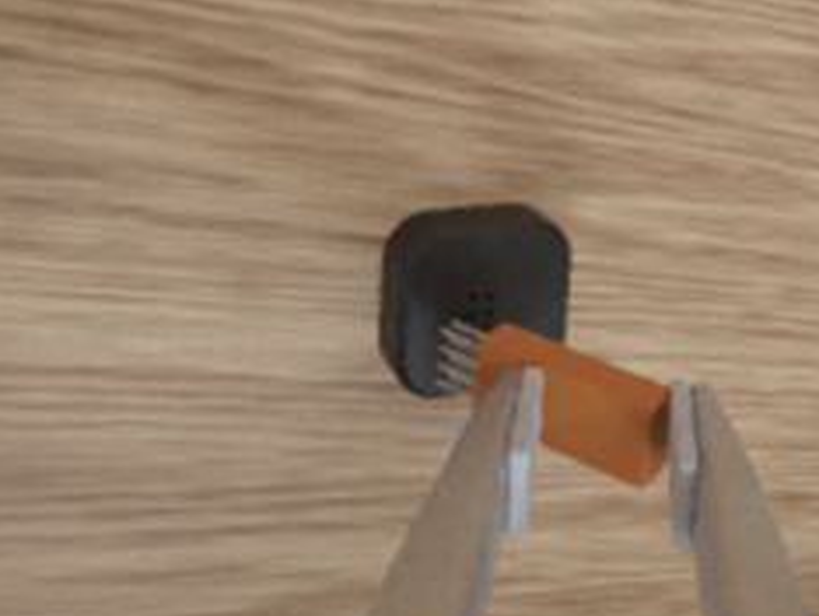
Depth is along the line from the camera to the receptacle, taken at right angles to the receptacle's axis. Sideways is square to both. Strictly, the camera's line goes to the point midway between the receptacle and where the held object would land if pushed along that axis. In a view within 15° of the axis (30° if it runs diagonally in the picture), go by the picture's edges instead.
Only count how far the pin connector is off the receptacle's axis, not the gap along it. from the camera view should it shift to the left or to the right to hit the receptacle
to the right
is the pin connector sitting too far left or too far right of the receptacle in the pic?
too far left
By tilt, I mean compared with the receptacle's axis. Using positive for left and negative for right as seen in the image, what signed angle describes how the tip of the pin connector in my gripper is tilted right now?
23°
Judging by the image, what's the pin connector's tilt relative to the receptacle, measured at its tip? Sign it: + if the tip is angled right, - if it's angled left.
-23°
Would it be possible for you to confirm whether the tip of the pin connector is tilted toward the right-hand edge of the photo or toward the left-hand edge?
It is tilted toward the left-hand edge.
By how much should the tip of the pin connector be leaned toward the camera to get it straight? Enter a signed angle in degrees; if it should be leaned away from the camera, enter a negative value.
-25°
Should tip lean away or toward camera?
away
